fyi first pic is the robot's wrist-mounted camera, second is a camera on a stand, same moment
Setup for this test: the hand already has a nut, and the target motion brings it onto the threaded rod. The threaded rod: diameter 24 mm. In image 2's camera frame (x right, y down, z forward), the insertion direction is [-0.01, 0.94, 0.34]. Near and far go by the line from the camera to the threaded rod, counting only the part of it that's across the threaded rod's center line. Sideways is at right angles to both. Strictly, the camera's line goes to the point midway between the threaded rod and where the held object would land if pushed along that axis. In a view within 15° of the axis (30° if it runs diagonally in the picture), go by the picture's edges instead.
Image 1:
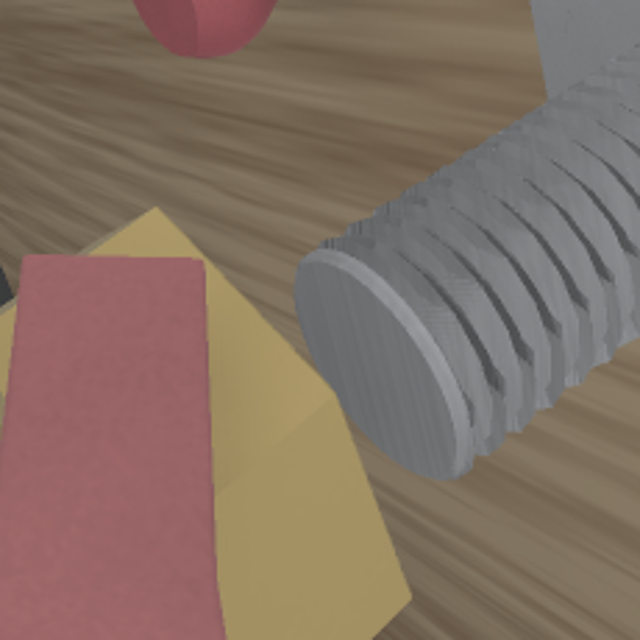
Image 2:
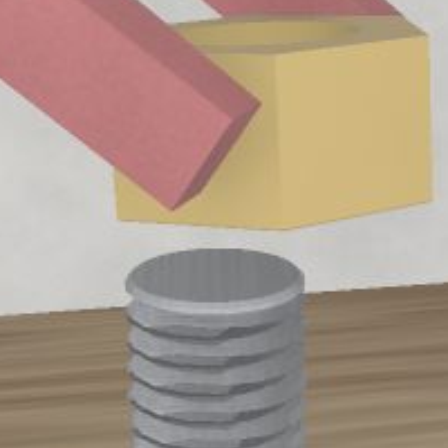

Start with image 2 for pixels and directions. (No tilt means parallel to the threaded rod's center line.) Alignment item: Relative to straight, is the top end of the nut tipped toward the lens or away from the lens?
The top end is tipped 4.3° away from the lens.

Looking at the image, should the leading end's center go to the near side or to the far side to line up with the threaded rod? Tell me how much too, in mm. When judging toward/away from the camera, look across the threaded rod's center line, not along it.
near side, 0.7 mm

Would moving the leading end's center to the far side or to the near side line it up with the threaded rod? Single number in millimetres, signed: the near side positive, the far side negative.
0.7

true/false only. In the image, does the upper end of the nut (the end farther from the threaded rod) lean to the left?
true

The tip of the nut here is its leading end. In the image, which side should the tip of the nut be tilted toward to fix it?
Left

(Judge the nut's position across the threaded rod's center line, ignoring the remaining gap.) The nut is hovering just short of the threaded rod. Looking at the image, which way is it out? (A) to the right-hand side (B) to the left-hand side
A
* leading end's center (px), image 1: (237, 397)
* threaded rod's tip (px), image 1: (369, 368)
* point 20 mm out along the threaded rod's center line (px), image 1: (195, 490)
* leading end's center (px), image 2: (270, 193)
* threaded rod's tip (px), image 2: (215, 274)
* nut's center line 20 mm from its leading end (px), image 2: (262, 35)
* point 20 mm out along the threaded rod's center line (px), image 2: (212, 122)
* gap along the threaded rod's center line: 10.5 mm
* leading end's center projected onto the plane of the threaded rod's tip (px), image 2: (270, 271)
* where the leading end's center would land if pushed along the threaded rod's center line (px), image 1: (322, 340)
